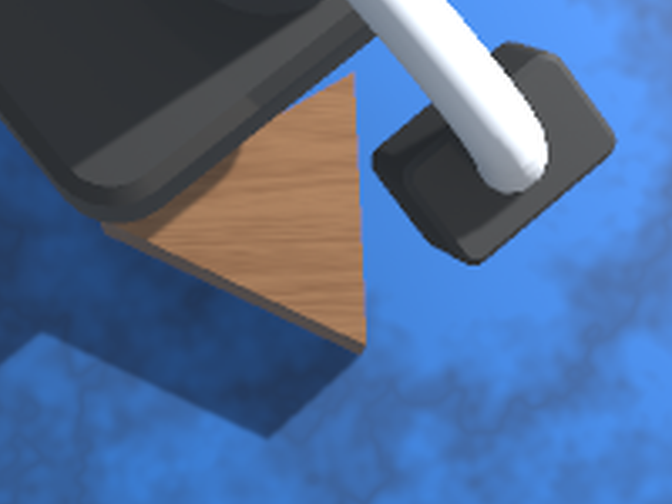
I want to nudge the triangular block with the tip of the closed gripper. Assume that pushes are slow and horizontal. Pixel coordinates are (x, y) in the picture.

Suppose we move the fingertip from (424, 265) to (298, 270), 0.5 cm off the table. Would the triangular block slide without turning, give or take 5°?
No.
